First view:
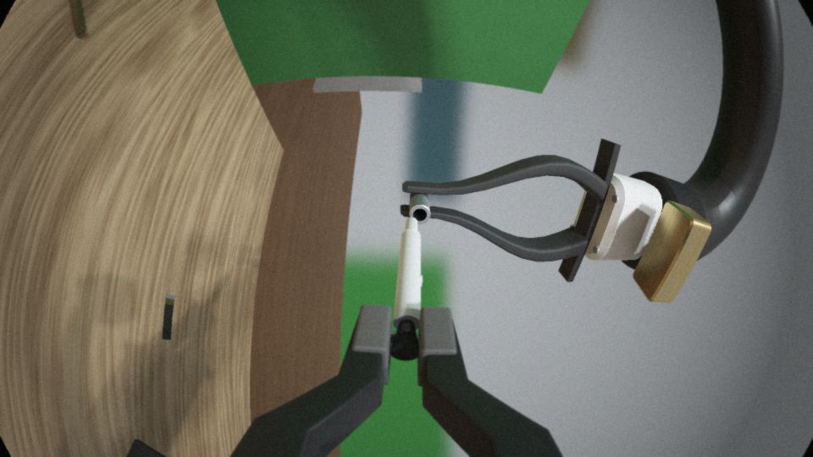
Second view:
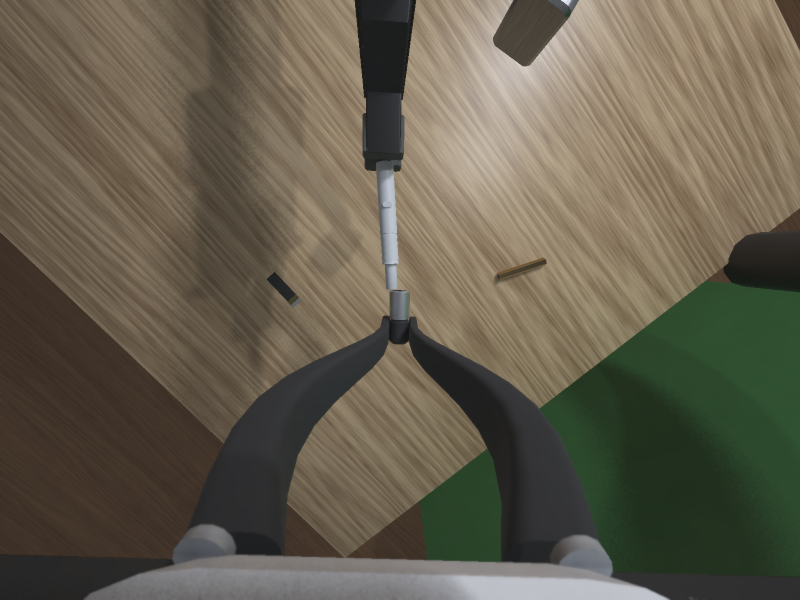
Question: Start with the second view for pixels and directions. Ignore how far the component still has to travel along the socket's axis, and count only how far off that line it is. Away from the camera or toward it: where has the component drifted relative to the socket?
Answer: Away from it
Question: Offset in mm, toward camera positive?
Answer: -3.3 mm
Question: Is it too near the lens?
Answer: No
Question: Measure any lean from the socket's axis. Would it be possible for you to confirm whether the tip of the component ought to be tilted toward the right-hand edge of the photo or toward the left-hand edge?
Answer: It ought to be tilted toward the left-hand edge.
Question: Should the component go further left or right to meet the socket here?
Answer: right
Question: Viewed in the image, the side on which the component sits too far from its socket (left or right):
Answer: Left
